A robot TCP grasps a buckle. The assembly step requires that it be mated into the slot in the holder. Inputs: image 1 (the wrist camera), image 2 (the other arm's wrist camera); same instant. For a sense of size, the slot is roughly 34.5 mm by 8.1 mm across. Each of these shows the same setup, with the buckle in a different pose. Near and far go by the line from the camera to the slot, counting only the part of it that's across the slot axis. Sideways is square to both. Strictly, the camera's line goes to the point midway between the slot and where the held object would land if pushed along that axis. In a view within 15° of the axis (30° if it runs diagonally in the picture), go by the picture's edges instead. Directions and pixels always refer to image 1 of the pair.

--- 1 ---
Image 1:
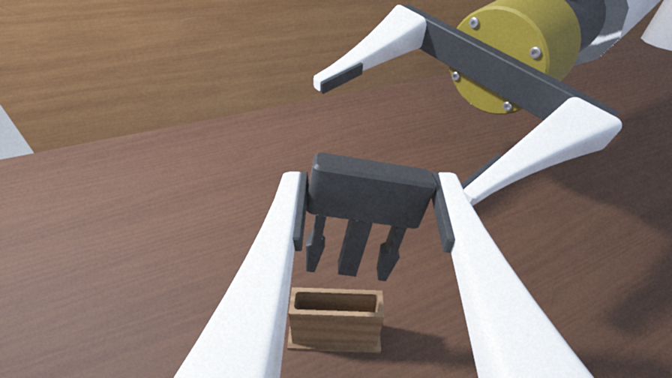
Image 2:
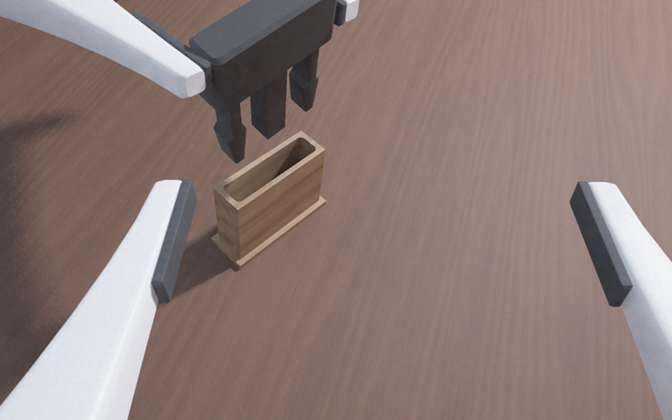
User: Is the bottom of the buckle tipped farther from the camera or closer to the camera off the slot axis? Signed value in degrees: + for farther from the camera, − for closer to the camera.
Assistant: -8.7

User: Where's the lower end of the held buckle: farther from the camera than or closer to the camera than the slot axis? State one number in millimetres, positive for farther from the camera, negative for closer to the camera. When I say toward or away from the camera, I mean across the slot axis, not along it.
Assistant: 1.6

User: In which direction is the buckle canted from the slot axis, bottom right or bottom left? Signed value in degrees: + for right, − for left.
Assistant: -7.5

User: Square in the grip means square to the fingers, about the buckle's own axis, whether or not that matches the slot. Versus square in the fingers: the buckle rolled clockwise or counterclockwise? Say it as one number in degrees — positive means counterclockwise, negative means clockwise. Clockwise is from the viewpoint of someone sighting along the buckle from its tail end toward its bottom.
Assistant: 1.1

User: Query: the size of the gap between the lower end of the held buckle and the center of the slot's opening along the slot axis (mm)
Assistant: 21.3 mm

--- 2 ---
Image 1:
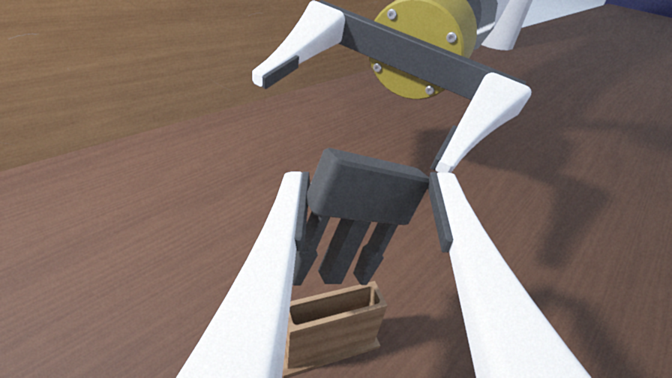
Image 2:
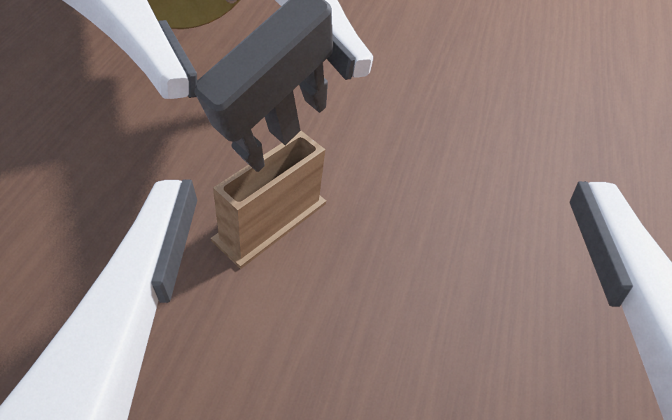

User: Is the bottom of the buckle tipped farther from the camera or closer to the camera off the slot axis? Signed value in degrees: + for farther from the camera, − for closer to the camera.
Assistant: -17.0

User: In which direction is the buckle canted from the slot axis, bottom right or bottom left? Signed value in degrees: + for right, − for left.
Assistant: -12.4

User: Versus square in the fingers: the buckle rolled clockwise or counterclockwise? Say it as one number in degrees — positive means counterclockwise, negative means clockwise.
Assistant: 26.4

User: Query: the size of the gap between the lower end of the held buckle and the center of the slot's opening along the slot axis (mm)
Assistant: 15.0 mm

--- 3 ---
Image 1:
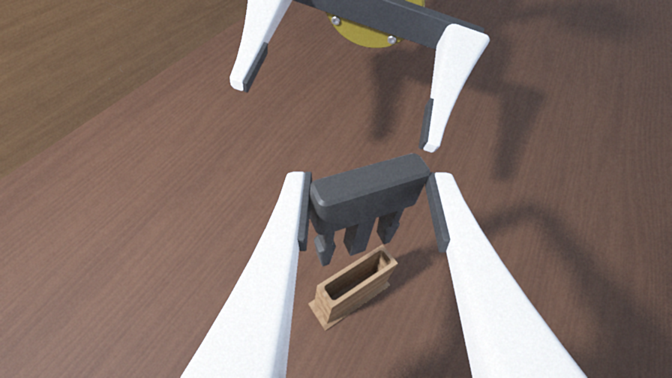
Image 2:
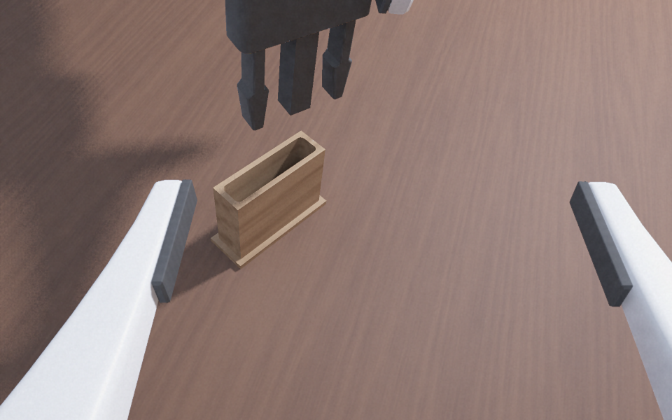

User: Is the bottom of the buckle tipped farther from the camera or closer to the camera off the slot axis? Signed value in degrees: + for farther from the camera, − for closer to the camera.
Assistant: -1.5

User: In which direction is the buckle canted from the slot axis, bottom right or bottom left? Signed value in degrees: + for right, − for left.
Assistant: 1.6

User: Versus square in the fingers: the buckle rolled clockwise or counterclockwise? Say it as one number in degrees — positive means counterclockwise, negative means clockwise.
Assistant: 24.3

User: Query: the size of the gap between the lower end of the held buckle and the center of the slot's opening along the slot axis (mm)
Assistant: 26.9 mm

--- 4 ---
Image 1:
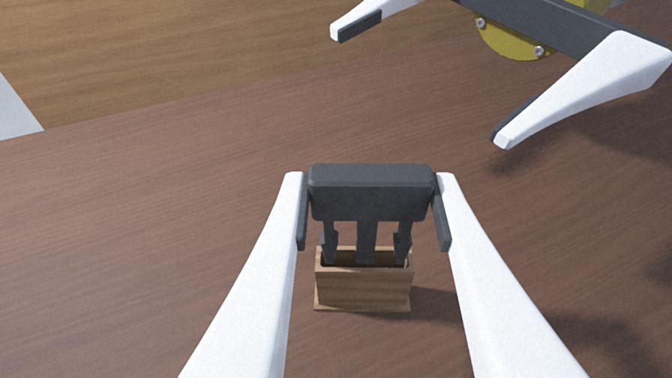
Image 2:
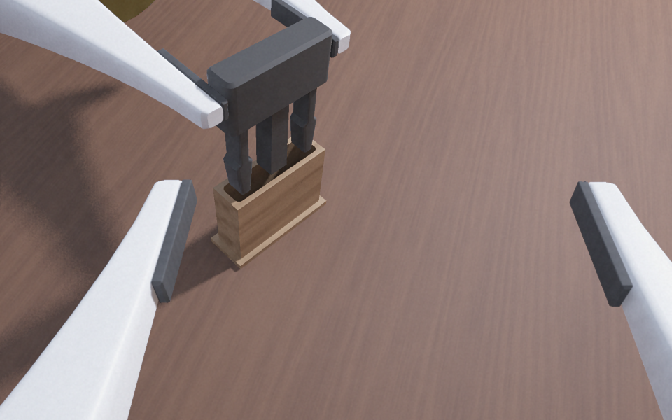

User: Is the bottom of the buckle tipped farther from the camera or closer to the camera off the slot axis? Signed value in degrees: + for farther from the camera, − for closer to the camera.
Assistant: 0.0

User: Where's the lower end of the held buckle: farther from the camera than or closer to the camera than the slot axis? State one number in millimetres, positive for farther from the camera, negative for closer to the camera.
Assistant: 0.0

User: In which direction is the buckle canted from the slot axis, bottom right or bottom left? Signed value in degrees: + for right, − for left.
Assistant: 0.0

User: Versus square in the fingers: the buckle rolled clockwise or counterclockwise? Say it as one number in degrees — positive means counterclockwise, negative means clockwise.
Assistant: 0.0

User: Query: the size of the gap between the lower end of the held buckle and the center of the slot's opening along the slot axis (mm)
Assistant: 1.5 mm

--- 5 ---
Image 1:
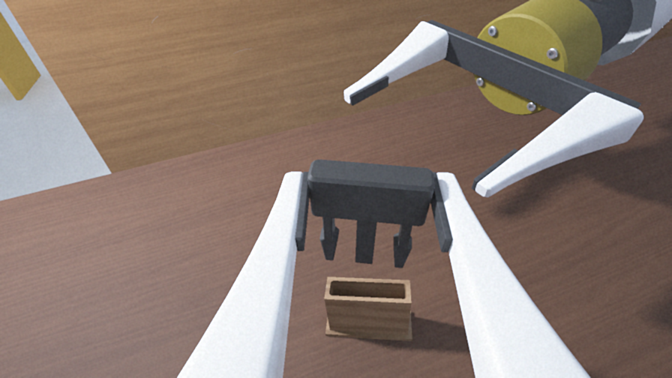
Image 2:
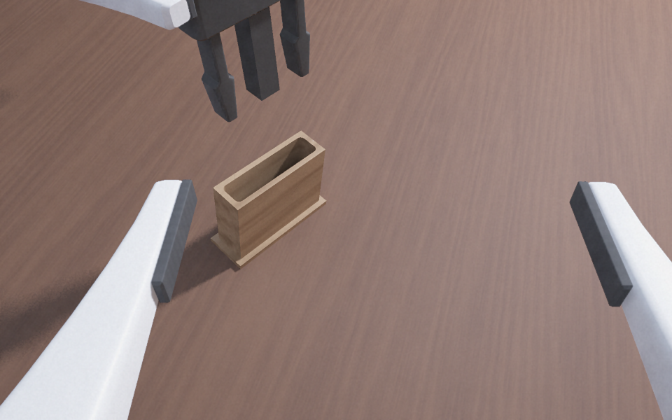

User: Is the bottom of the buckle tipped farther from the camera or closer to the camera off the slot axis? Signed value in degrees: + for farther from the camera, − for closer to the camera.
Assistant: 5.7

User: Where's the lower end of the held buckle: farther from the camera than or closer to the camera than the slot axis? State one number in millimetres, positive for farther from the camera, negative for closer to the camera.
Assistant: -4.3

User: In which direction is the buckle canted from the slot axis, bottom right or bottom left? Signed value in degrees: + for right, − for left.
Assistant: -3.8

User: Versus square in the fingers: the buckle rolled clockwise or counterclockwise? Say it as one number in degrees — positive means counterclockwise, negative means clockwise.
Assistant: -6.6

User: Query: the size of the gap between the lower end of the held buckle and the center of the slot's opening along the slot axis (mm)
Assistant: 28.8 mm
